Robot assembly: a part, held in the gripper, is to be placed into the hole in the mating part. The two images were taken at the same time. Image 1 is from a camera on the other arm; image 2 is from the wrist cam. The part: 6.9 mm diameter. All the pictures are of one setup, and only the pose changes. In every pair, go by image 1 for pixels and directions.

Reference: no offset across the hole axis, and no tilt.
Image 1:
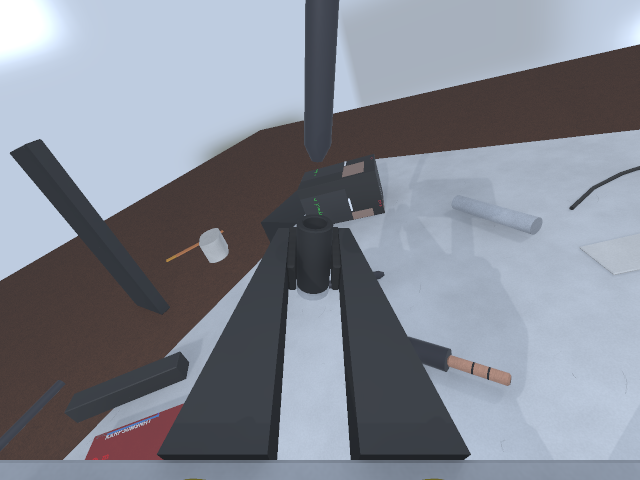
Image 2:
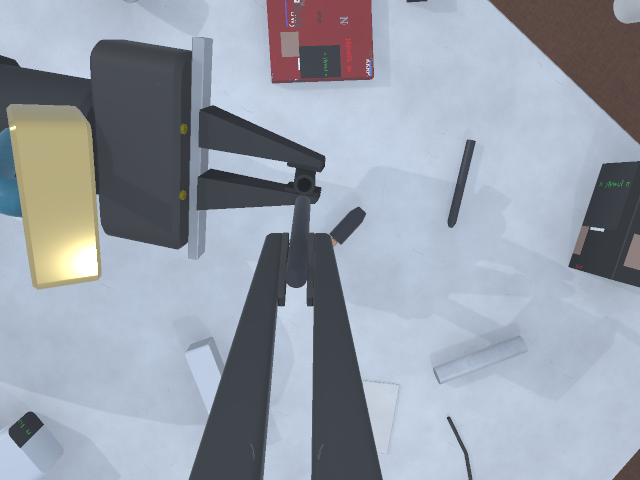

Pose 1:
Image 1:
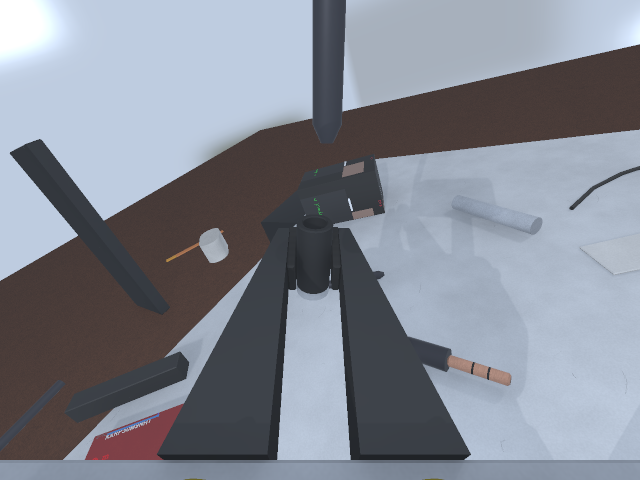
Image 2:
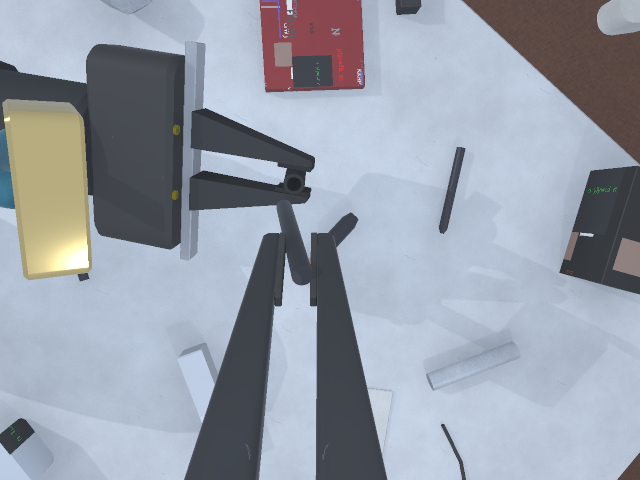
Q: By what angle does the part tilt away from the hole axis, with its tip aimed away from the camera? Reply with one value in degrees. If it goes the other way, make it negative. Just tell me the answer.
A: -9
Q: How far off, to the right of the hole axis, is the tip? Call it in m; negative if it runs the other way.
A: 0.0023
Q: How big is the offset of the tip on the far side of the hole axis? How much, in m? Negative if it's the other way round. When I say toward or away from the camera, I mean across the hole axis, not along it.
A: -0.0034
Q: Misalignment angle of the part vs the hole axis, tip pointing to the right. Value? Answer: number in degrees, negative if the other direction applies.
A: 2
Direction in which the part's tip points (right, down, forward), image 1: [0.00, 0.92, 0.40]

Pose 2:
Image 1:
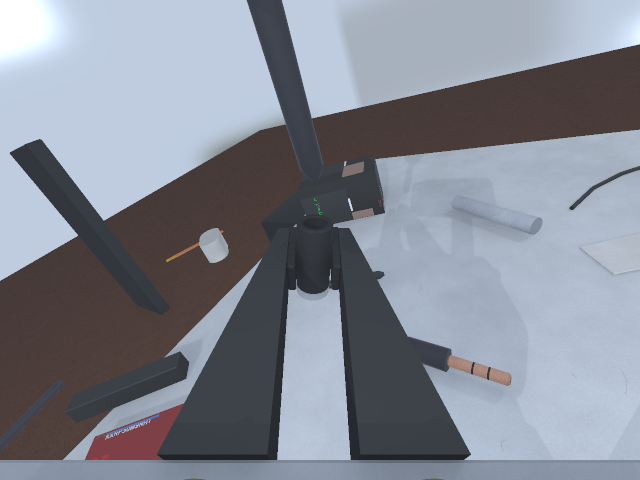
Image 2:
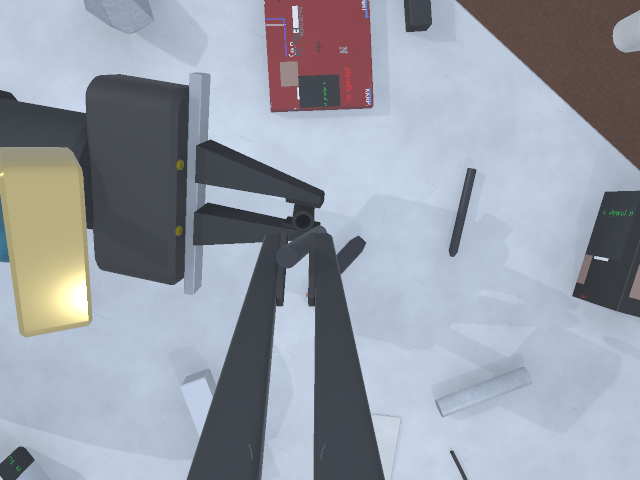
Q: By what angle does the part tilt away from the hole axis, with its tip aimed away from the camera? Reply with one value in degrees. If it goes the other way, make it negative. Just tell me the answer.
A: 12
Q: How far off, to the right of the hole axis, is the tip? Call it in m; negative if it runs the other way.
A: -0.0004
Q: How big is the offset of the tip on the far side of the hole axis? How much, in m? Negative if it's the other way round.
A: 0.0085
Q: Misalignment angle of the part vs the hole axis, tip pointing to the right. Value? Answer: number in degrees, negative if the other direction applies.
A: 15
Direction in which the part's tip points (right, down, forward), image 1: [0.24, 0.70, 0.68]

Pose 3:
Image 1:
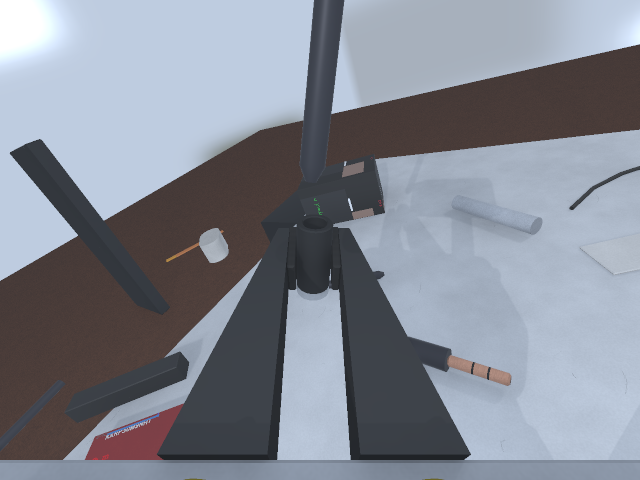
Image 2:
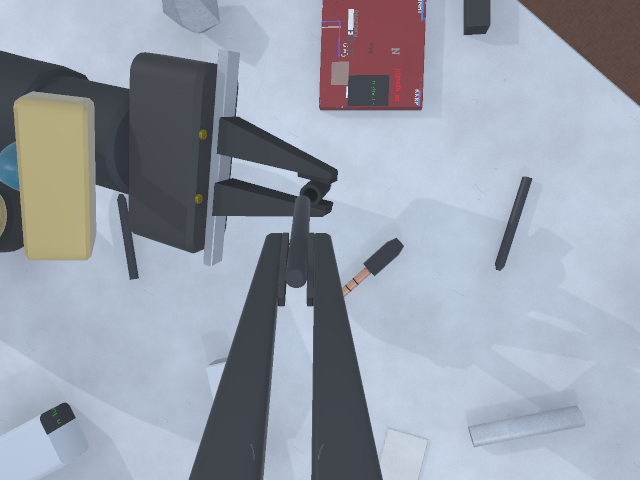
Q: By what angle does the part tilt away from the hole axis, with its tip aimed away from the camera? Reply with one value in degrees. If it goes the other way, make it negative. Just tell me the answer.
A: -14
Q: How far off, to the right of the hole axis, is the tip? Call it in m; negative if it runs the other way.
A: -0.0015
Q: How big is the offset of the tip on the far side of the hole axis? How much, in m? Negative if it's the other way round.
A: -0.0002
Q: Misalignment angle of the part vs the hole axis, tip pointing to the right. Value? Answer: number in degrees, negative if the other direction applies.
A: -4
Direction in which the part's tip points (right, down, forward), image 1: [-0.10, 0.94, 0.32]

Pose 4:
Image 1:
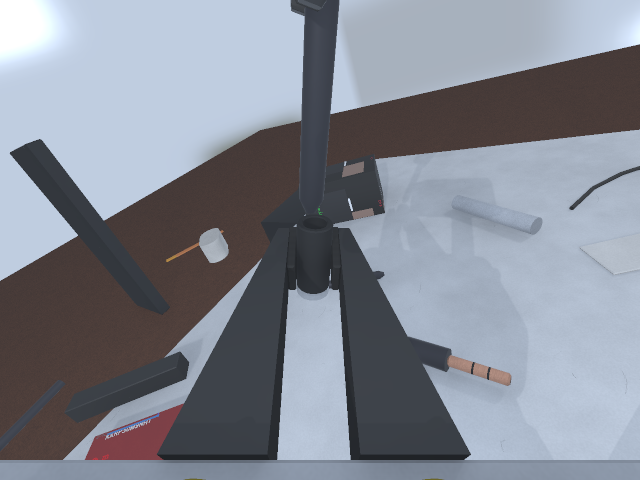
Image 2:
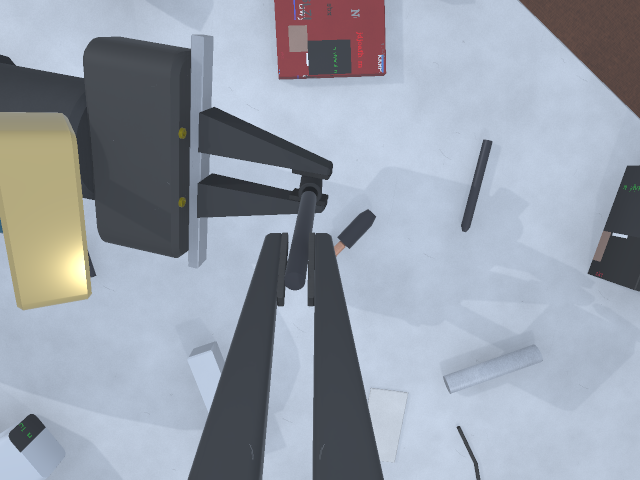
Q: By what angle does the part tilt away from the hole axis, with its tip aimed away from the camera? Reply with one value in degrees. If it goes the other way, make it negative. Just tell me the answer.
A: 1
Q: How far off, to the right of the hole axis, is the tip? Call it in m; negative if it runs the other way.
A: -0.0014
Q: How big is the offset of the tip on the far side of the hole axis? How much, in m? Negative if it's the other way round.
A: -0.0002
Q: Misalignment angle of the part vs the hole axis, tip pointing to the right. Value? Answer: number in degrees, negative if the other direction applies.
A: -2
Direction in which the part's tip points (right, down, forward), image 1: [-0.06, 0.83, 0.56]
